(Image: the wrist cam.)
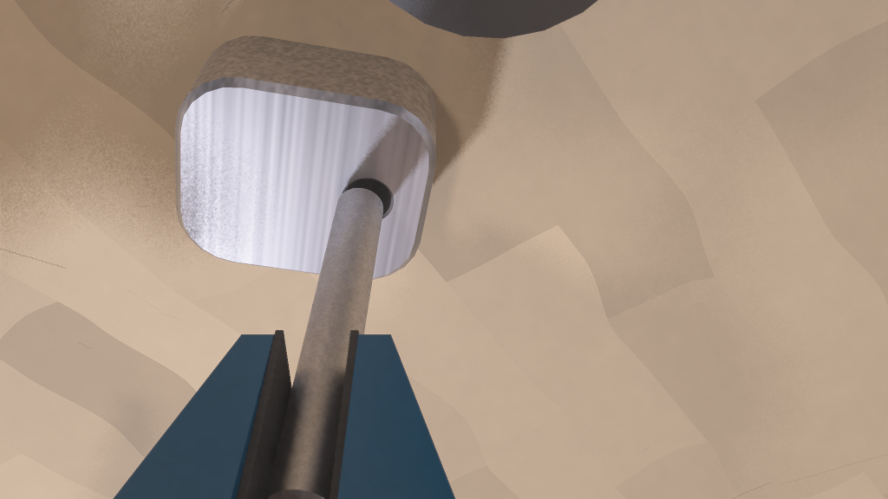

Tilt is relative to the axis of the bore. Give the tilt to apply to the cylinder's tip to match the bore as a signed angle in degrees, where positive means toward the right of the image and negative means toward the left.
-2°
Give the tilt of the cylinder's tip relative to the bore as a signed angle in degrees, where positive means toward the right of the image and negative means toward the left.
+2°
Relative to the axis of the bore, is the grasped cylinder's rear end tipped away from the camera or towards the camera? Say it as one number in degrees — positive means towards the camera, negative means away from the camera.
0
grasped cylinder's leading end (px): (360, 207)
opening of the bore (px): (367, 200)
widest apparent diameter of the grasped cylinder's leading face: 47 px
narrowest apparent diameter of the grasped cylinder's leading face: 39 px
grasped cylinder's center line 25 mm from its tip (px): (344, 286)
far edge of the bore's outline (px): (364, 220)
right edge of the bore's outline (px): (391, 203)
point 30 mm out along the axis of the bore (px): (355, 295)
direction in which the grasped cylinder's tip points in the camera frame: [0.03, -0.58, 0.82]
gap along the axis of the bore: 2.7 mm
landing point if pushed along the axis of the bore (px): (361, 200)
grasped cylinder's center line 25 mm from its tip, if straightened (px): (349, 286)
